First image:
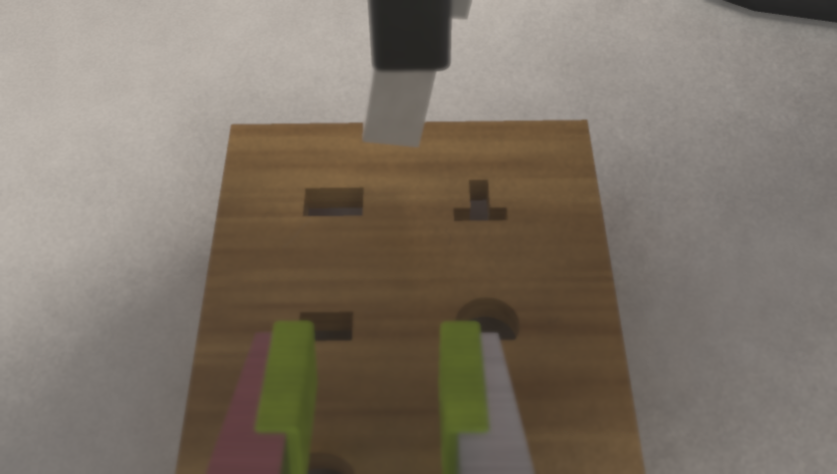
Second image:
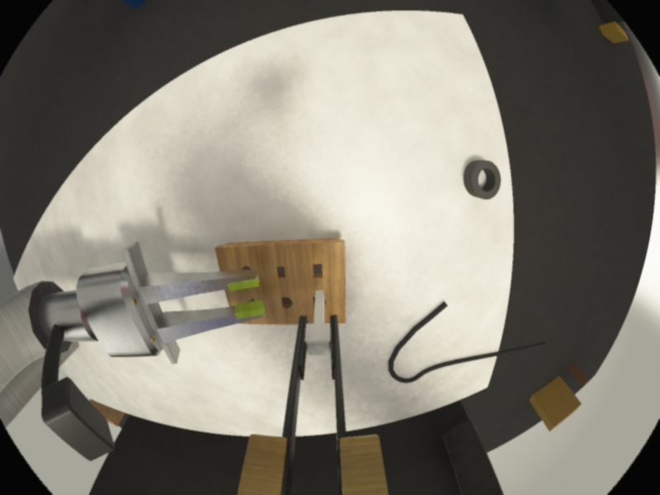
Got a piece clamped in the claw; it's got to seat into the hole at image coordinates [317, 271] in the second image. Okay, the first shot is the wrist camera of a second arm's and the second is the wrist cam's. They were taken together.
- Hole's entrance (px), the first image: (333, 201)
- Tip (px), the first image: (390, 132)
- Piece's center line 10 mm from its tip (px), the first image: (398, 92)
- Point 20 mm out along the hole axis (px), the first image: (323, 127)
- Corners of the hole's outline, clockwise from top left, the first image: (305, 188), (363, 187), (362, 215), (302, 216)
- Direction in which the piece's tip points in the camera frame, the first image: [-0.16, 0.59, 0.79]
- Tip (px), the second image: (320, 295)
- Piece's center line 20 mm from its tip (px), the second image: (319, 316)
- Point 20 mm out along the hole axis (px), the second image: (316, 283)
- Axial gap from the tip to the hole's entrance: 16.9 mm
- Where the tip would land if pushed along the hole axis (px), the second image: (320, 284)
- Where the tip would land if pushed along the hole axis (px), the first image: (393, 194)
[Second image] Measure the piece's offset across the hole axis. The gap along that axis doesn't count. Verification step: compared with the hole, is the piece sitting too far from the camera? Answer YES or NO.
YES
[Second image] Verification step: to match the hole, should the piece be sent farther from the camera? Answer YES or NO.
NO
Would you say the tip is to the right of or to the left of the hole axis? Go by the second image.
Right
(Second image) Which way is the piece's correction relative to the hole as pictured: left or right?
Left
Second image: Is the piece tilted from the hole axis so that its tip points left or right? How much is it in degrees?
Left, 1°
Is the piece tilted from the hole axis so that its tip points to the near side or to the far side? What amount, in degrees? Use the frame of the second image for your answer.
Near side, 10°
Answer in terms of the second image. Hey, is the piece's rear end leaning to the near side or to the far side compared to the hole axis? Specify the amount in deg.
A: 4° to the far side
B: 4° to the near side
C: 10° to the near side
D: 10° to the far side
D
